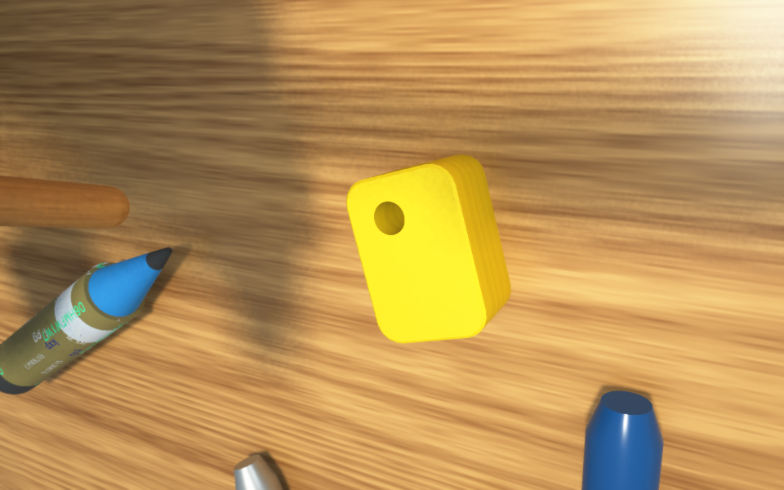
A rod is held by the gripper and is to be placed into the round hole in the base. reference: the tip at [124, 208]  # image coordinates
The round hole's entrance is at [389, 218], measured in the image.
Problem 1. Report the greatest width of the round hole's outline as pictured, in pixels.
35 px
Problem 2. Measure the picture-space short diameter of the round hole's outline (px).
30 px
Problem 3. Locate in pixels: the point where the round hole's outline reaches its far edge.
[374, 222]
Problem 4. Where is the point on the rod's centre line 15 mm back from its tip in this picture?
[22, 202]
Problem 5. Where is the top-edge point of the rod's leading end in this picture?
[123, 199]
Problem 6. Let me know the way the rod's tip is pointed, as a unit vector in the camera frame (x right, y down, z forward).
[0.50, 0.00, 0.87]
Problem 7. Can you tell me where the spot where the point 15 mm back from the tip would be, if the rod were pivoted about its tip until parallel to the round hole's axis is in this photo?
[29, 229]
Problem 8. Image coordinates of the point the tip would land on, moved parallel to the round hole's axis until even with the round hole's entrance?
[292, 171]
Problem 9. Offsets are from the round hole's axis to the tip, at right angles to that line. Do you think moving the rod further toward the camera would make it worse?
No
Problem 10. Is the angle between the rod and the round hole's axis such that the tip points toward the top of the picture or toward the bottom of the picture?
down
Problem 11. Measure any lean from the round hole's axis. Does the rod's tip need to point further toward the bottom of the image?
No
